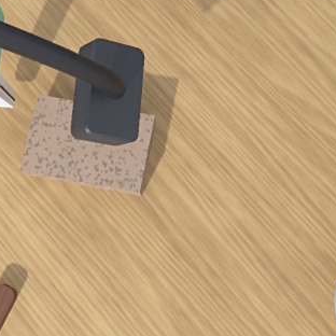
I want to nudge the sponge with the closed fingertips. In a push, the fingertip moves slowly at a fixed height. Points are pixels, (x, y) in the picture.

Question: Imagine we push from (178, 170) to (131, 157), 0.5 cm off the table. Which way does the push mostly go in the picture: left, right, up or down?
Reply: left

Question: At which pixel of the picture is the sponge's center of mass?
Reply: (90, 145)

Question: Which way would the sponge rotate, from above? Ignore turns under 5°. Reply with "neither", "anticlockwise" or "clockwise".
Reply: neither
